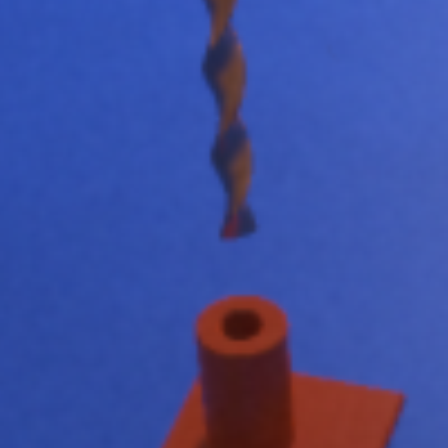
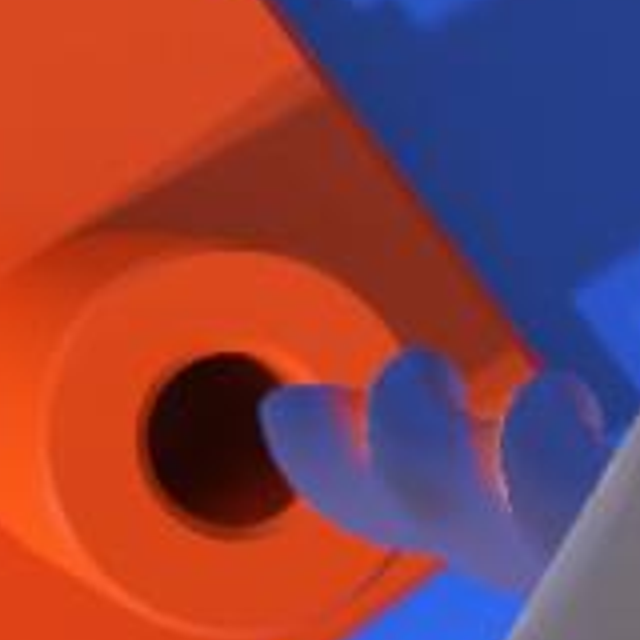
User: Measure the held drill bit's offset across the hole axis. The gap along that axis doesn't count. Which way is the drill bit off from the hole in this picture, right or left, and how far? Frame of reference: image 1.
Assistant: Right, 1 mm
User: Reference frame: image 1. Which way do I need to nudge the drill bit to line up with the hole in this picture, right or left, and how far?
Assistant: Left, 1 mm
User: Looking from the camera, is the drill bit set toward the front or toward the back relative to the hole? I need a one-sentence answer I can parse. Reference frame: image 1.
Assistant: It is set toward the front.
